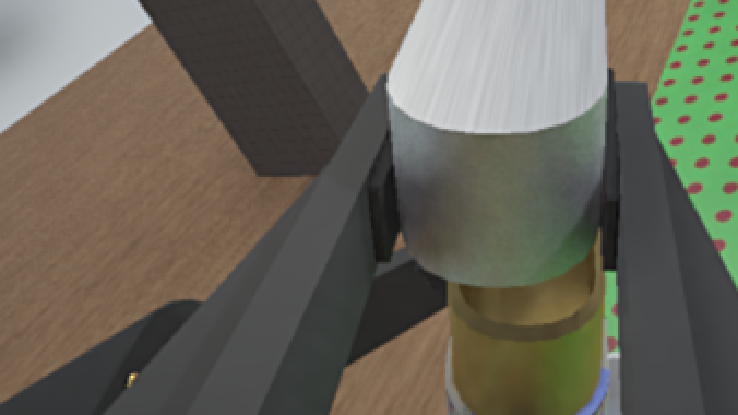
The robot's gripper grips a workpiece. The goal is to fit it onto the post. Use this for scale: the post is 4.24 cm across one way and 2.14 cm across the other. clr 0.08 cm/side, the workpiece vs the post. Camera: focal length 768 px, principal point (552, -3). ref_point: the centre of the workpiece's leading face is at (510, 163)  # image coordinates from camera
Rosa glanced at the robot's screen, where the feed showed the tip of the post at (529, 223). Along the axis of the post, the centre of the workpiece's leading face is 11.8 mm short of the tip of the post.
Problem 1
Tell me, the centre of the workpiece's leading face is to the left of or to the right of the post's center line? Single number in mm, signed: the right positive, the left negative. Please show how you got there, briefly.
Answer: Leading end at (510, 163), post at (529, 223)
Gap along the axis ≈ 11.8 mm
Pushed straight on, it lands at (511, 228)
Its miss has a component of 17.8 px to the left
Scale that way ≈ 6.77 px/mm
Offset = 17.8 / 6.77 = 2.6 mm
Final answer: -2.6
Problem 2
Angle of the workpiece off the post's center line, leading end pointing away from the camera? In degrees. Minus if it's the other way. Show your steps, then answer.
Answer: Leading end at (510, 163)
20 mm back along its center line: (507, 37)
If it were straight, that would be at (507, 37)
The difference has a component of 0.0 px nearer to the camera
At about 3.63 px/mm, that's 0.0 / 3.63 = 0.0 mm
Its rear end leans asin(0.0 / 20) = 0° that way
Final answer: 0
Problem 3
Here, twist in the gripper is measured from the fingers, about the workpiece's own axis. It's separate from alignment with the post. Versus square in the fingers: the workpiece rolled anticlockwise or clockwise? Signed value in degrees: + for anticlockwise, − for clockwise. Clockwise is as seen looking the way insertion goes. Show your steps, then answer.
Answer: Across its leading end, its midline runs from (421, 160) to (599, 166)
Square in the fingers, that would run from (421, 160) to (599, 166)
So it's rolled about 0°
Final answer: 0
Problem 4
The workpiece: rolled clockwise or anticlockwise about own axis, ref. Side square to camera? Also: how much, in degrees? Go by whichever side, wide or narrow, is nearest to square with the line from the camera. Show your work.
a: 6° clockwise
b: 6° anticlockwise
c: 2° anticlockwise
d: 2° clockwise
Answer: Across its leading end, its midline runs from (421, 160) to (599, 166)
Square to the camera, that would run from (420, 166) to (599, 160)
So it's rolled about 6° clockwise
Final answer: a
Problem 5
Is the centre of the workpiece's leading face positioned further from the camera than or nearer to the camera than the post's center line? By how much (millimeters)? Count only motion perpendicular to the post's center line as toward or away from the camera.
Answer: nearer, 1.0 mm
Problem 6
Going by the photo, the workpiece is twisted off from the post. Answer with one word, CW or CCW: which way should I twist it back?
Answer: CCW
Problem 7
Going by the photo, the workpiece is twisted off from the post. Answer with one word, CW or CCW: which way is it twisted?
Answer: CW
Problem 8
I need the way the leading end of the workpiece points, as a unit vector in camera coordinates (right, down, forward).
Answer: [-0.01, 0.91, 0.42]
